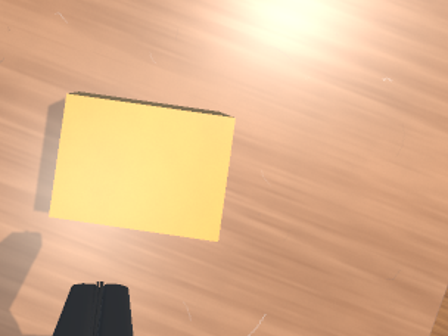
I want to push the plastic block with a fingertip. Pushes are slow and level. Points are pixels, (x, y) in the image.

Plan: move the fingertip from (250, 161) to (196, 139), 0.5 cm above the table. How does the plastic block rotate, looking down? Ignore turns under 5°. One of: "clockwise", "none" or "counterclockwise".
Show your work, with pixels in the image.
In the image, it goes mostly left.
The center of mass is at (142, 159). Projected to the push's height, it's at (141, 154).
The push's line passes above the center of mass.
Pushing left, above the center of mass, turns it counterclockwise.
Answer: counterclockwise
